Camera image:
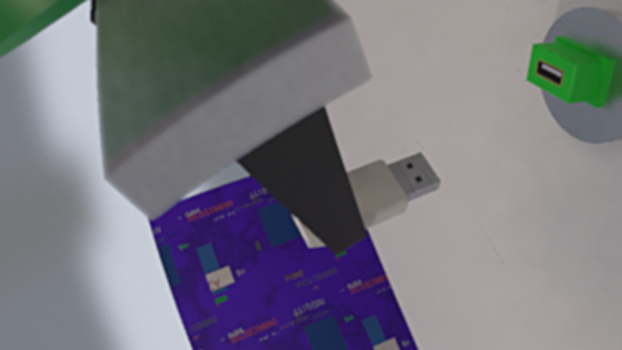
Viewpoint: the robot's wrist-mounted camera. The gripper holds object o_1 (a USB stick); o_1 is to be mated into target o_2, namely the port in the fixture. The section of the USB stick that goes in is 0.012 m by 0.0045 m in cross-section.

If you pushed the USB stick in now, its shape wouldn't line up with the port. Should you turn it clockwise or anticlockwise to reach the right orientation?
Turn it anticlockwise.
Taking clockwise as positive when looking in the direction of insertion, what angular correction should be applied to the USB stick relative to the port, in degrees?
-23.5°
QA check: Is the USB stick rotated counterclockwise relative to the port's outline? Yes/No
No
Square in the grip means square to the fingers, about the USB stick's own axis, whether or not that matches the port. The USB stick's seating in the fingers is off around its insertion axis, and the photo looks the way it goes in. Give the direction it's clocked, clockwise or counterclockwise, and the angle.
clockwise, 11.1°
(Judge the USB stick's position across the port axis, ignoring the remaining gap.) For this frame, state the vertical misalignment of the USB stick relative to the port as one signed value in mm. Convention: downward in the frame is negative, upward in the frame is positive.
-25 mm
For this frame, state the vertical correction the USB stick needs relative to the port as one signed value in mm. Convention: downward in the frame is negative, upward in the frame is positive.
+25 mm
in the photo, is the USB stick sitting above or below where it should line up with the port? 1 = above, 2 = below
2
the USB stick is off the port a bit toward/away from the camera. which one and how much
away, 2 mm
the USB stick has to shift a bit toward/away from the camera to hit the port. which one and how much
toward, 2 mm
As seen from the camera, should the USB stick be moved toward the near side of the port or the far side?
near
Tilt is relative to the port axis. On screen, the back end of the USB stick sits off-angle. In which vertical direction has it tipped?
Down
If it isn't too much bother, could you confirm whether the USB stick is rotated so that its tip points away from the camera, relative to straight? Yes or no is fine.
No
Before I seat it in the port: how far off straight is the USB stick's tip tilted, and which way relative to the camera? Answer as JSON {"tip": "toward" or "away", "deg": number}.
{"tip": "toward", "deg": 4.3}
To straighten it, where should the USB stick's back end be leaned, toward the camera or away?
It should be leaned toward the camera.
